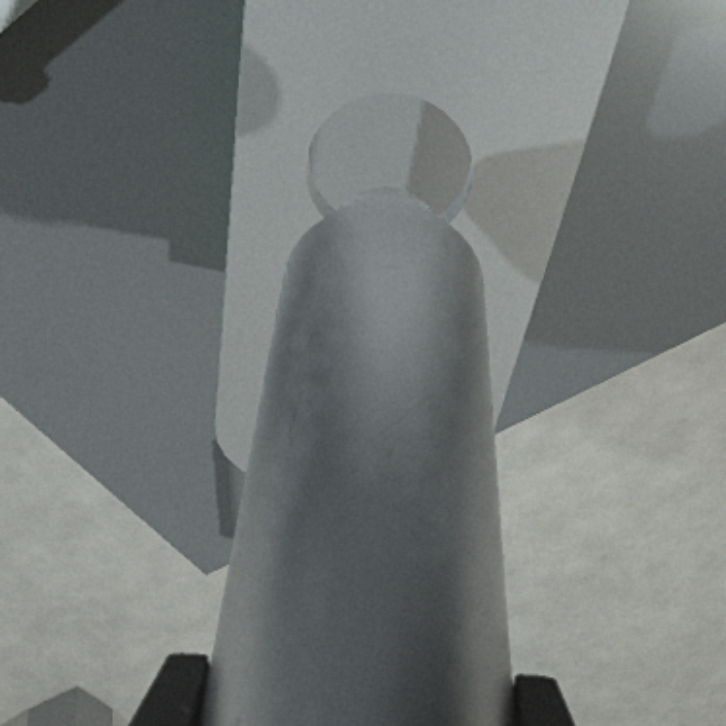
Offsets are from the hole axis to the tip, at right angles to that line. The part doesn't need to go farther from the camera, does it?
Yes, it does.
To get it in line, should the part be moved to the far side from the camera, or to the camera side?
To the far side from the camera, 4.3 mm.
